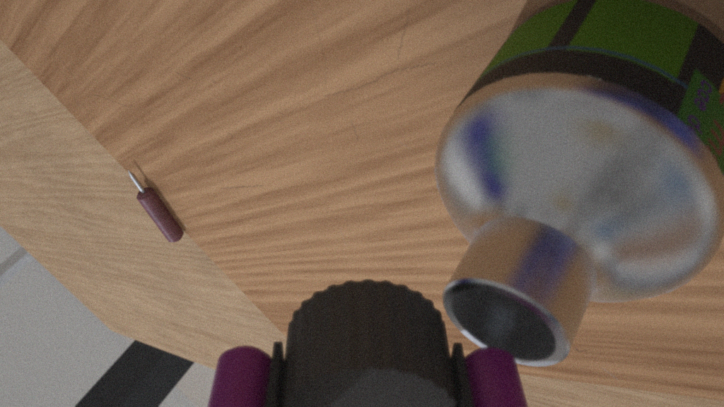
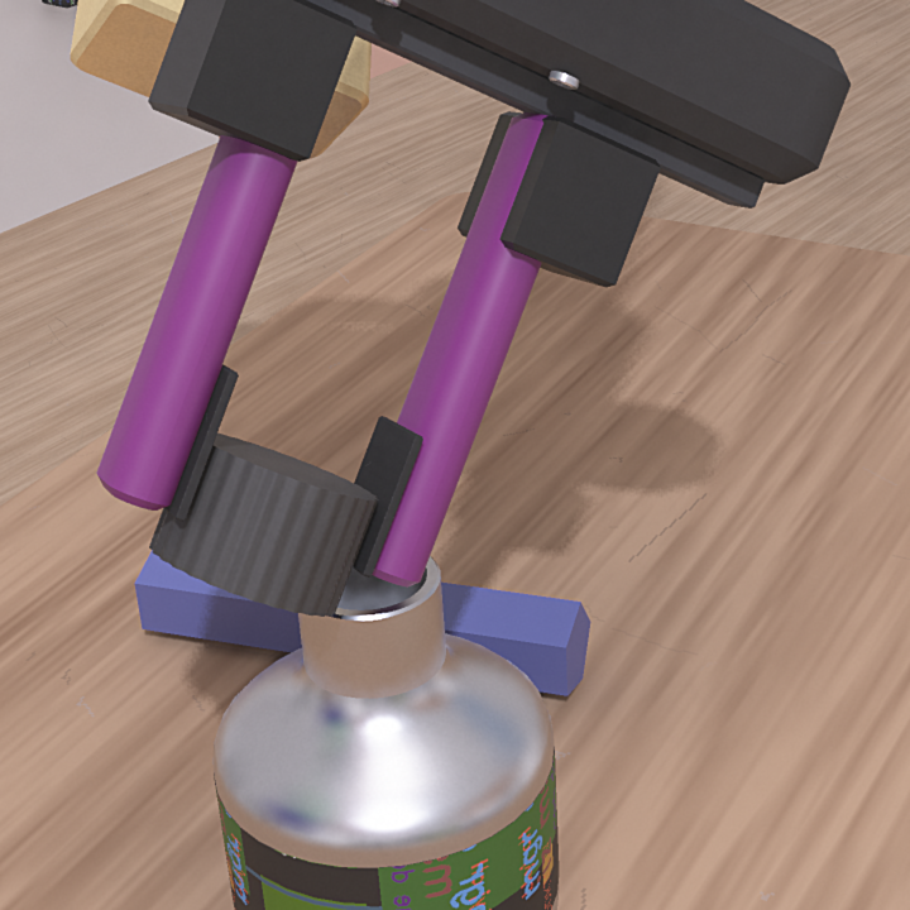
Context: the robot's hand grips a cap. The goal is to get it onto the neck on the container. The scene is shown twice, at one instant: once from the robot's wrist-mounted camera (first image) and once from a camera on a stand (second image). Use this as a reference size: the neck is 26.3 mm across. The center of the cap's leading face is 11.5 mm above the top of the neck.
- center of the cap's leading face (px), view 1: (366,335)
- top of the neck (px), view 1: (501,325)
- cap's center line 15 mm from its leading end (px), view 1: (368,397)
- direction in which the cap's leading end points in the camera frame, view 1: [-0.01, -0.61, 0.79]
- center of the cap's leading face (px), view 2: (242,578)
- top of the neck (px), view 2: (367,576)
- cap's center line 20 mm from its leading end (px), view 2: (284,468)
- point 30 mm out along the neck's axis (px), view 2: (353,430)
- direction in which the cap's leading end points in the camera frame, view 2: [-0.36, 0.93, 0.07]
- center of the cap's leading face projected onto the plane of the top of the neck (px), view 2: (250,634)
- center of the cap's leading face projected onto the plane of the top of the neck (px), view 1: (392,294)

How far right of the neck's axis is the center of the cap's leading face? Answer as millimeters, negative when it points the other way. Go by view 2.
-22

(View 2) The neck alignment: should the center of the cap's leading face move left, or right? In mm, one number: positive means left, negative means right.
-22

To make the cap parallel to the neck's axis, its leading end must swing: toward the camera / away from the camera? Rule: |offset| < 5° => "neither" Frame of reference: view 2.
away

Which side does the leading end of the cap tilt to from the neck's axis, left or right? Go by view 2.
left

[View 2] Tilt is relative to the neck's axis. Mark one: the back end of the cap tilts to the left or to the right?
right

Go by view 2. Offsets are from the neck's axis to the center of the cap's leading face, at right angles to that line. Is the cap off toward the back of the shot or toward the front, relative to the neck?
Toward the front

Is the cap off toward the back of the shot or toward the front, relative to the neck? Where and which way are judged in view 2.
Toward the front
